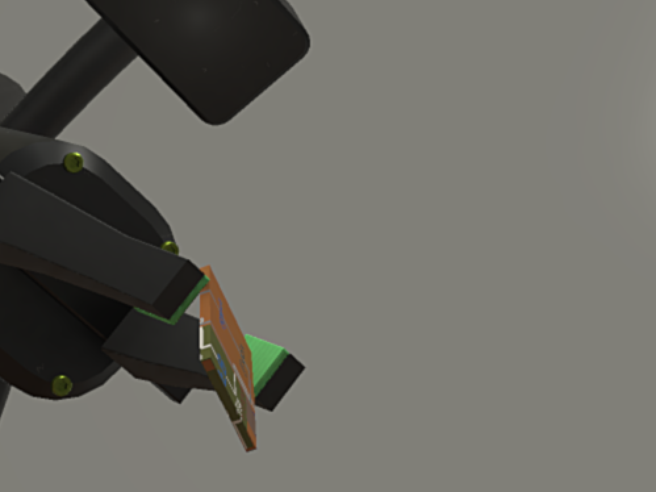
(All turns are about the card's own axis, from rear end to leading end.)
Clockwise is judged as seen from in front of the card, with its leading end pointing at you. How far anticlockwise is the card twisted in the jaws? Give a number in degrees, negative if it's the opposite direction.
-19
